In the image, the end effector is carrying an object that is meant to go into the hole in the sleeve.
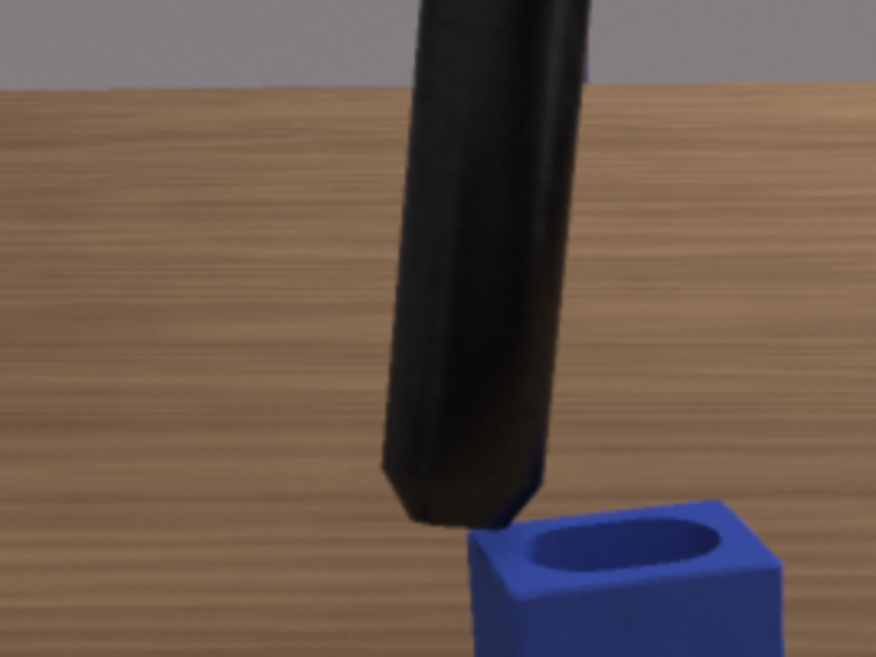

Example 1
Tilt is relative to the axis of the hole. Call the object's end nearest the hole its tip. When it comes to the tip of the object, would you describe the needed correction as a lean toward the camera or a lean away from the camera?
Away

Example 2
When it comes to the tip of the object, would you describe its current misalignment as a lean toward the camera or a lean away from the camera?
Toward

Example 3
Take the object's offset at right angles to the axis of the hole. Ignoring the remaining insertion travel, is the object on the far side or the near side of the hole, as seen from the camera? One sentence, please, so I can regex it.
It is on the near side.

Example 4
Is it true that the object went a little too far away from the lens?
No

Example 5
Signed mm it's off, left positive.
13.7 mm

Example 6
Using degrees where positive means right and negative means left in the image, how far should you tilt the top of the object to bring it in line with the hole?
-9°

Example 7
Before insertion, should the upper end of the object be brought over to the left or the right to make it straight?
left

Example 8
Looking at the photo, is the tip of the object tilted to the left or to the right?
To the left.
